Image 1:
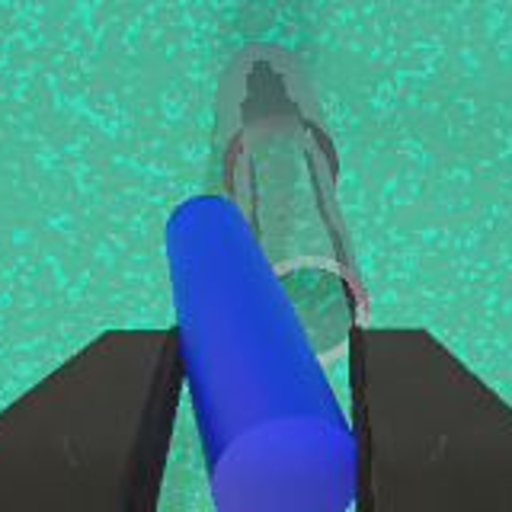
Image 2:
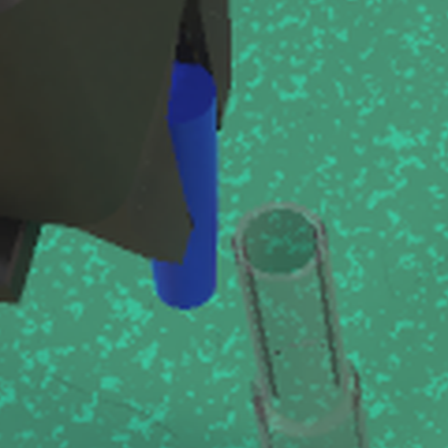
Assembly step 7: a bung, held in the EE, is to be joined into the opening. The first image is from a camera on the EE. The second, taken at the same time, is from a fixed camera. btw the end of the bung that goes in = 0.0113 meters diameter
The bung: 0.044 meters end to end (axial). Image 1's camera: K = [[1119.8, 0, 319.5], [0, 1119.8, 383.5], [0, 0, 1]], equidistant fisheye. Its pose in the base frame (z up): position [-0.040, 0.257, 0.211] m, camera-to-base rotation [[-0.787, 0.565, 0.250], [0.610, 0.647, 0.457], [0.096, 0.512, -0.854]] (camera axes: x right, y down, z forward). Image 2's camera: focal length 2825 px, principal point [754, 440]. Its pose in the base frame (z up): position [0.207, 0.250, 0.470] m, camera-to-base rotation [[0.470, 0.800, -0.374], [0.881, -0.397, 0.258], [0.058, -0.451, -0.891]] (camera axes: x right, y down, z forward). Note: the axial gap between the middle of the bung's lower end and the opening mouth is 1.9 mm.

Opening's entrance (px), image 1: [307, 312]
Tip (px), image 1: [205, 232]
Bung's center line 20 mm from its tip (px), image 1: [235, 322]
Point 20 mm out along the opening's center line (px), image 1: [324, 403]
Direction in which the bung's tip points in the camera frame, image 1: [-0.23, -0.54, 0.81]
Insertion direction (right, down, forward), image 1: [-0.10, -0.51, 0.85]
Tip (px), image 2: [185, 285]
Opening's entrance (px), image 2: [279, 241]
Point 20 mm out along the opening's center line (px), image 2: [267, 171]
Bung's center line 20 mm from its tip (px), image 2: [179, 201]
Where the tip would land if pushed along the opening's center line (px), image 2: [187, 291]
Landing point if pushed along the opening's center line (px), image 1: [205, 225]

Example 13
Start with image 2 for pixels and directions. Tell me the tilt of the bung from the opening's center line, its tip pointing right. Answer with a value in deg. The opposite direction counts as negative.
-5.4

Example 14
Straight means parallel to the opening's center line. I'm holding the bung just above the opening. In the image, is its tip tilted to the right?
No

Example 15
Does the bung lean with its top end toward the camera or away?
away

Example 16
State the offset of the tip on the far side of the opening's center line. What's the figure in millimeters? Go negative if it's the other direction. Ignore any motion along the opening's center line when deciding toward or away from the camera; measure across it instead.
-5.5

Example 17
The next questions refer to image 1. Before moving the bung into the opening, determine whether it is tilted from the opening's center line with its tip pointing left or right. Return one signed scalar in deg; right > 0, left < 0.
-7.4

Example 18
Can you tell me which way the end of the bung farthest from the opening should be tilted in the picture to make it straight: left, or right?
Left
